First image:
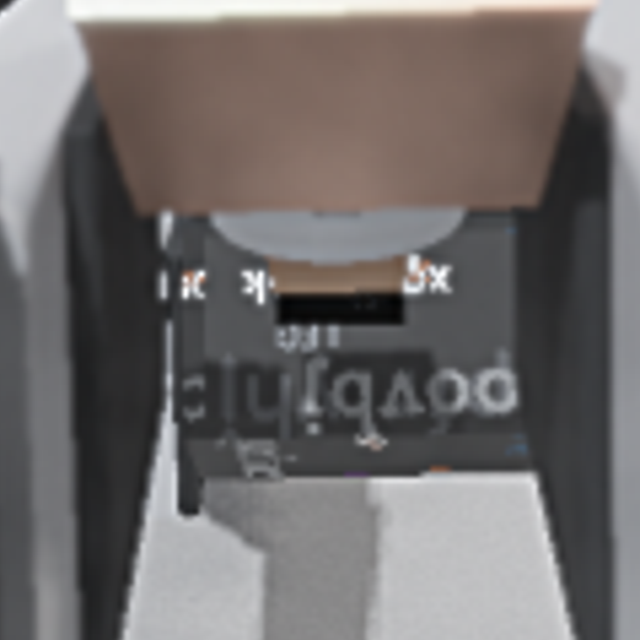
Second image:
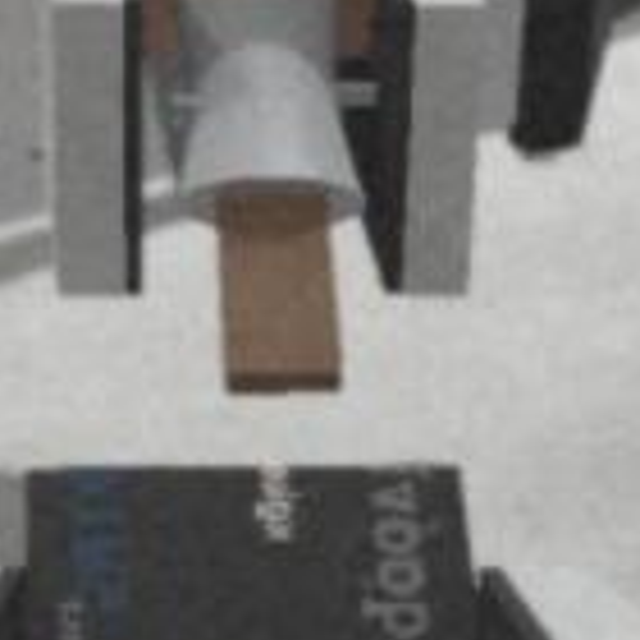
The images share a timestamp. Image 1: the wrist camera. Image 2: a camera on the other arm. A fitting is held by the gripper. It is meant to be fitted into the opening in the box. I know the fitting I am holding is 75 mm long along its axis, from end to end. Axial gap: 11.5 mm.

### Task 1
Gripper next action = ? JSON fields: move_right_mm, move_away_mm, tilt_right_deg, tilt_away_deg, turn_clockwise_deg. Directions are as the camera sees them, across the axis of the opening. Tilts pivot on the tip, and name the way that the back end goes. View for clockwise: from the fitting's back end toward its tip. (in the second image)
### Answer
{"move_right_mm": 0.0, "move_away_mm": -0.1, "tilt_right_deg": 0, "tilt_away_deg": 0, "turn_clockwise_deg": 0}

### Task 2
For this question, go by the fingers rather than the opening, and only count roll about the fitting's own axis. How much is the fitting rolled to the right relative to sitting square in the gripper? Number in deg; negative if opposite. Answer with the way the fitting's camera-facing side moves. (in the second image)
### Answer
0

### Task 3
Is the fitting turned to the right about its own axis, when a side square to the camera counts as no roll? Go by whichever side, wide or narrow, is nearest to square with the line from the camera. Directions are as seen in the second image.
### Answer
Yes
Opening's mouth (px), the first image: [340, 305]
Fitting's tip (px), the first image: [338, 274]
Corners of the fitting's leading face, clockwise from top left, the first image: [275, 257], [401, 254], [402, 290], [275, 293]
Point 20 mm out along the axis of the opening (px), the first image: [338, 244]
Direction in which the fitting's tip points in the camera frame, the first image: [0.01, 0.31, 0.95]
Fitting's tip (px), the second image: [284, 384]
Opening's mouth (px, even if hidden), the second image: [293, 510]
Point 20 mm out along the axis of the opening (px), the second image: [277, 296]
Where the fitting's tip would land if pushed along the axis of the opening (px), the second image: [293, 511]
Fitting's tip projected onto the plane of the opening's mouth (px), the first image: [339, 307]

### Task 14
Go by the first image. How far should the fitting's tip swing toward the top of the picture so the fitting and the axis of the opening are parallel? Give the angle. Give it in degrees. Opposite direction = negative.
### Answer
0
